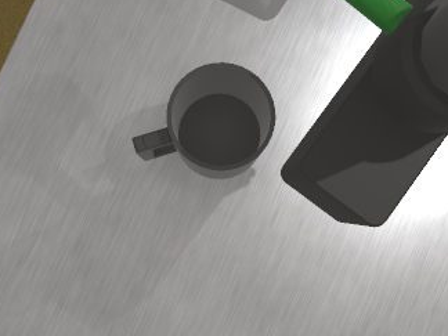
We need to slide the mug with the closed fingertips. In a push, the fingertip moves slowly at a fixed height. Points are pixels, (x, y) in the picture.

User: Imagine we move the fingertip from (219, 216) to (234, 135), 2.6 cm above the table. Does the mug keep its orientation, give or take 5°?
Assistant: No
